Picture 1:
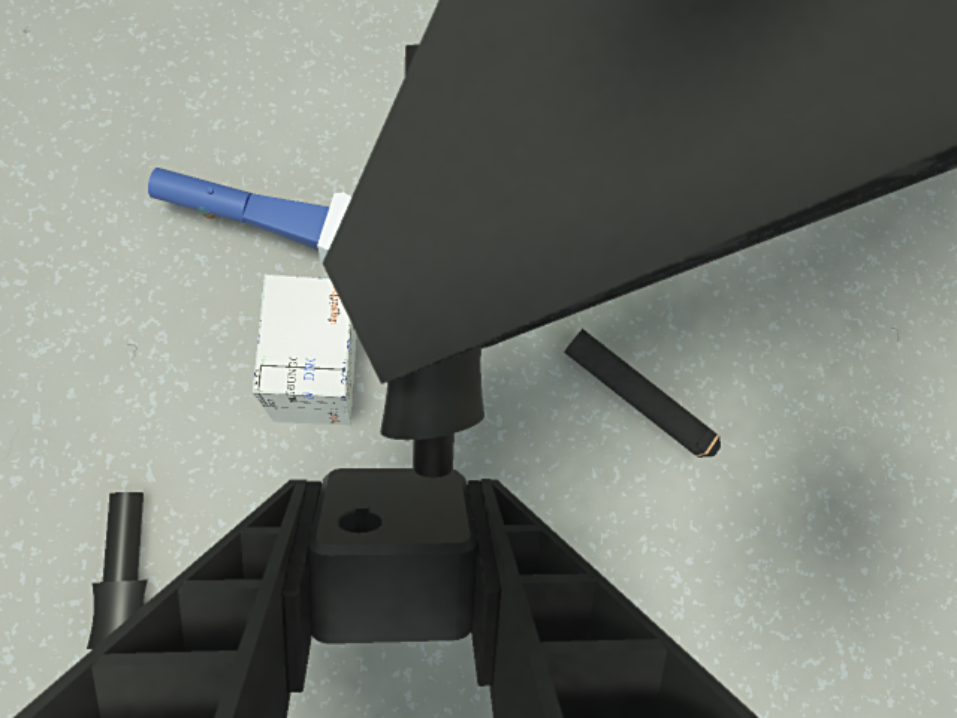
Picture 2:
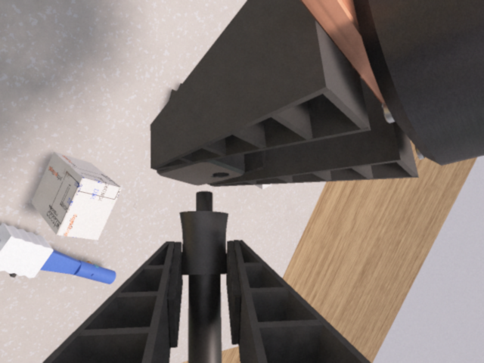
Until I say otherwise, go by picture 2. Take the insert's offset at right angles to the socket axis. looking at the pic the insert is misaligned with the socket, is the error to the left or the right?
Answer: to the left

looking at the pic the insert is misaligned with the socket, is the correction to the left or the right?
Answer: to the right

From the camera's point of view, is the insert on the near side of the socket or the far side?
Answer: The near side.
